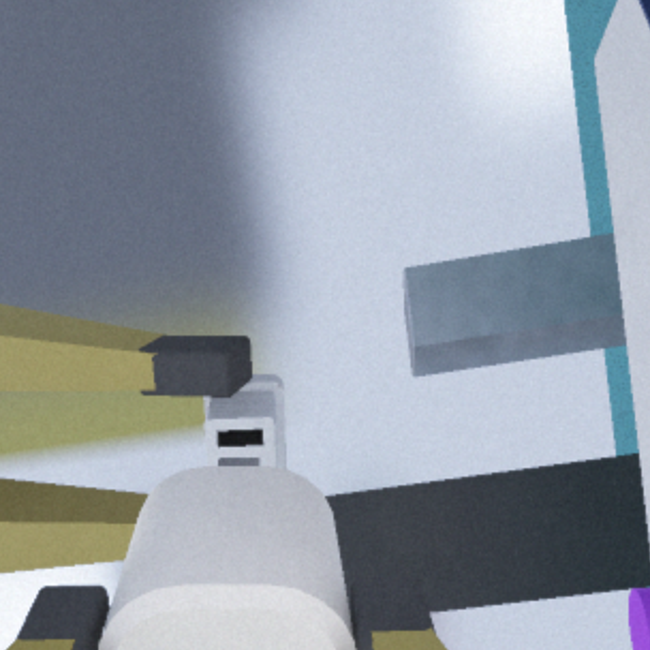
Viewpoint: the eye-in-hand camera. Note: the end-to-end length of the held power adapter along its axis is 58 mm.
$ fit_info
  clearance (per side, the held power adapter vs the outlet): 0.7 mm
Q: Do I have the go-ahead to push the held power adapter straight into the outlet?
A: No. Twist the held power adapter 3° counterclockwise, as seen from its rear end. Then push it straight in.
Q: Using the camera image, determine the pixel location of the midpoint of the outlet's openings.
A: (242, 474)
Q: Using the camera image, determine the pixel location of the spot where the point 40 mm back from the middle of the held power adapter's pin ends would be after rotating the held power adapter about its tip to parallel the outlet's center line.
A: (226, 613)
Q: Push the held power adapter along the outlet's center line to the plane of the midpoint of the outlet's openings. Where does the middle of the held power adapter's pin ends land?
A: (242, 477)
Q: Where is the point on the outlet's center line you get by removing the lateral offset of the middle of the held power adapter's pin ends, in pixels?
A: (239, 496)
